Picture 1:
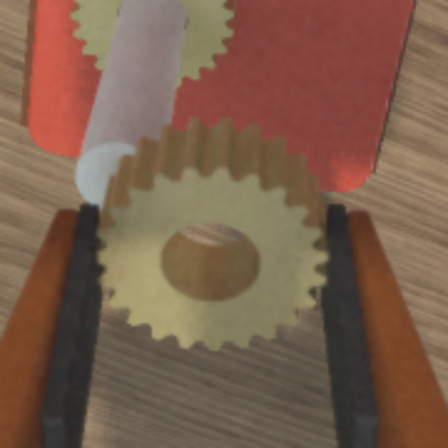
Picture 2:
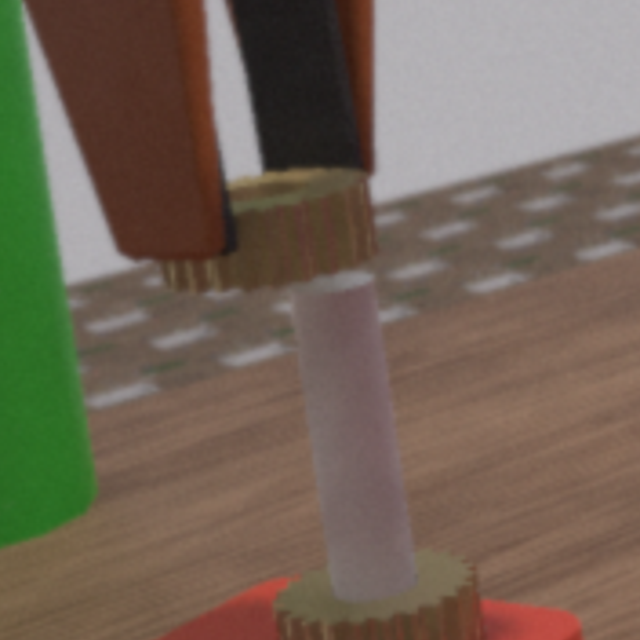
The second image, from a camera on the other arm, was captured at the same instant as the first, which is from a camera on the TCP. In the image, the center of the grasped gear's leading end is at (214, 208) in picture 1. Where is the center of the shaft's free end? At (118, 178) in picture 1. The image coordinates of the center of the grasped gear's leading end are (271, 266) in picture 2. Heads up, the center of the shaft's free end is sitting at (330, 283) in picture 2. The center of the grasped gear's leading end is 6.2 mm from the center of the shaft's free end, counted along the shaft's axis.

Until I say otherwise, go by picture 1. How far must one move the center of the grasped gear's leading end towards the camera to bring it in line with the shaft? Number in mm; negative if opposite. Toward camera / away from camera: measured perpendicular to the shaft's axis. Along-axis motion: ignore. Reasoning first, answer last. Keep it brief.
Picture 1: leading end at (214, 208), shaft at (118, 178)
Picture 2: leading end at (271, 266), shaft at (330, 283)
Let g be the gap along the axis, d the offset away from picture 1's camera, and s the offset to the right in picture 1
s ≈ 14.2 mm
In picture 1 it looks 1.4 mm out along the axis: 0.63 g + 0.77 d - 0.06 s = 1.4
In picture 2 it looks 3.7 mm out along the axis: 0.98 g + 0.14 d - 0.15 s = 3.7
Solving: g = 6.3 mm, d = -2.2 mm
=> -2.2

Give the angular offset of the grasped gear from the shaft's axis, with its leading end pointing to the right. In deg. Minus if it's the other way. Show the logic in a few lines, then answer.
Leading end at (214, 208)
10 mm back along its center line: (210, 258)
If it were straight, that would be at (210, 259)
The difference has a component of 0.0 px to the left
At about 7.6 px/mm, that's 0.0 / 7.6 = 0.0 mm
Its tail end leans asin(0.0 / 10) = 0° that way
=> 0
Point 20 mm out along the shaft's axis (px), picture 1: (97, 279)
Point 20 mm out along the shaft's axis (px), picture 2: (311, 149)
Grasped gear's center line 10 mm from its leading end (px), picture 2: (261, 196)
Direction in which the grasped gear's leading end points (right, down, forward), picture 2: [0.13, 0.98, 0.13]
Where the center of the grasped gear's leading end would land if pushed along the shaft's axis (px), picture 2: (278, 309)
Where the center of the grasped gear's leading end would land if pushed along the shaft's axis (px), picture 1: (216, 179)

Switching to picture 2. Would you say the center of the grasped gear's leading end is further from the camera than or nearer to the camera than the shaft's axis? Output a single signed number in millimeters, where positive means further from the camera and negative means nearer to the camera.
-11.9

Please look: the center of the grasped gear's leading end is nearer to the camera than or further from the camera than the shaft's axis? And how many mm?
11.9 mm nearer
